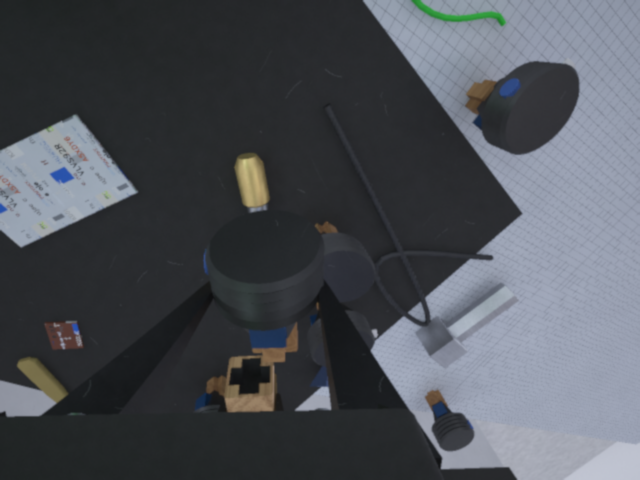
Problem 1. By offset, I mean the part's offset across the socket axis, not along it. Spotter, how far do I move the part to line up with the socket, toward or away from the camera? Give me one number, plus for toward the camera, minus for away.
-8.3 mm

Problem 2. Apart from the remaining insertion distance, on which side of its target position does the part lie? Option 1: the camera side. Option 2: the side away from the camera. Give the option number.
1

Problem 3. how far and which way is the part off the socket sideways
15.5 mm right

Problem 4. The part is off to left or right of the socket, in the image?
Right

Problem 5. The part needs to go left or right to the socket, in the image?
Left

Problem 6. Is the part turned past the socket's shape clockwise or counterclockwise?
clockwise

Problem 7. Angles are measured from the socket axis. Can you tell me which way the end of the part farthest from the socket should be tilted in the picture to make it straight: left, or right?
Right

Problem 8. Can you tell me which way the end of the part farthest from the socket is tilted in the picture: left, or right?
Left
